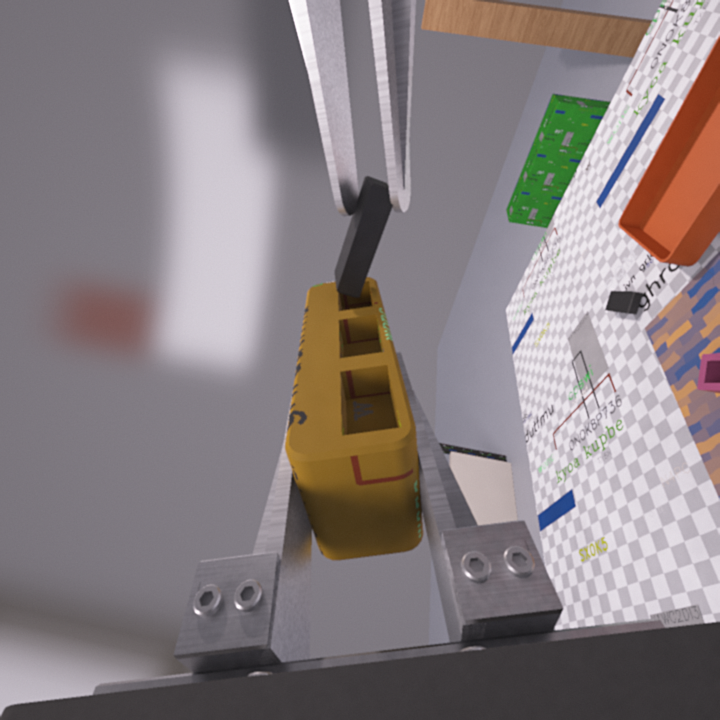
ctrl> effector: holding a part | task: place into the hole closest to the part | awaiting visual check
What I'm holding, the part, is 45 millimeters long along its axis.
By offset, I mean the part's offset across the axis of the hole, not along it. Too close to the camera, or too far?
Too far.
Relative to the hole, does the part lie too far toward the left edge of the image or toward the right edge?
It lies too far toward the left edge.
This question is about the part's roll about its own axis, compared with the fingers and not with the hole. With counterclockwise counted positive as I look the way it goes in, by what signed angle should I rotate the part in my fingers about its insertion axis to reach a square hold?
-29°
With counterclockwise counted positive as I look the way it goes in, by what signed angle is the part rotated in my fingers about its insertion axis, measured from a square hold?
29°
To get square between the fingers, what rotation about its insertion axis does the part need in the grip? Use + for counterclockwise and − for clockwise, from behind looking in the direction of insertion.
-29°
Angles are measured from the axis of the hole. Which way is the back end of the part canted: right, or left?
It's canted right.
